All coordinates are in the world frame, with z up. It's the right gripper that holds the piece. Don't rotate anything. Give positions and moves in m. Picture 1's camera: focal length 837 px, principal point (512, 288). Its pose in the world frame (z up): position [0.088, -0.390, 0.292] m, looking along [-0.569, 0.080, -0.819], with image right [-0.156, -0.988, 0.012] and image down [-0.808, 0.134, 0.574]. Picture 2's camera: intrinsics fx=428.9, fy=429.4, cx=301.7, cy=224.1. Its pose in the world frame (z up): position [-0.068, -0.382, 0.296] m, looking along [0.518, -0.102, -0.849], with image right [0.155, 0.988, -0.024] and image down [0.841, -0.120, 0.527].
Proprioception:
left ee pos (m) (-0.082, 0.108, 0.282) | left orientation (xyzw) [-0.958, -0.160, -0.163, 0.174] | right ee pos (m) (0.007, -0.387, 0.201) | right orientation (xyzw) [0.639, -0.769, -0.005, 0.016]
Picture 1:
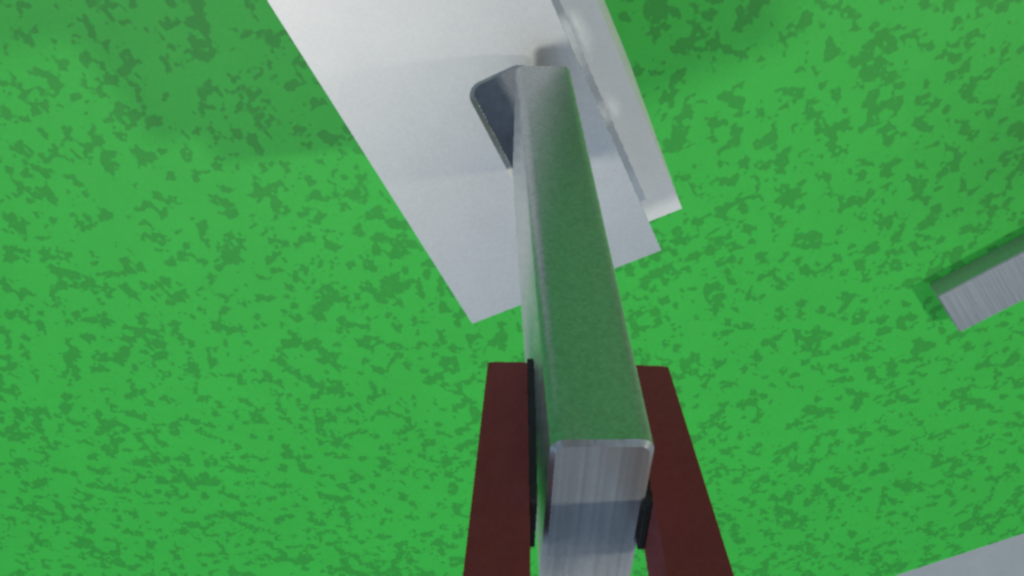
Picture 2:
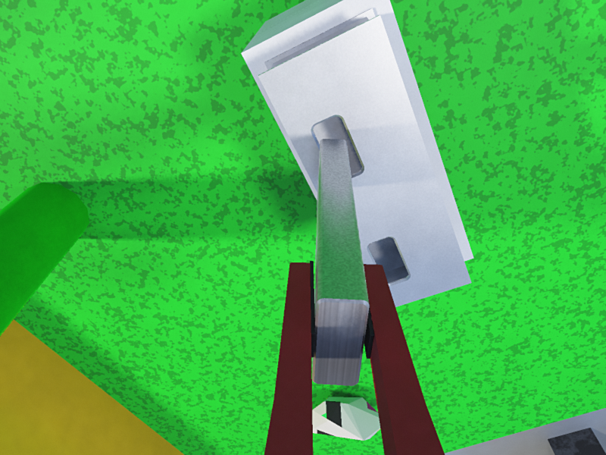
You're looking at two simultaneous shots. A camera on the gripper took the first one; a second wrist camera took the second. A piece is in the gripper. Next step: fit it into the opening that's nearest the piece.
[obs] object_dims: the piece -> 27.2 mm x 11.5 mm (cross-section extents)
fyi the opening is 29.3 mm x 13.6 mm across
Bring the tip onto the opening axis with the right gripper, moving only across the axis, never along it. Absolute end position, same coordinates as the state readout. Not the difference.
(0.002, -0.383, 0.201)
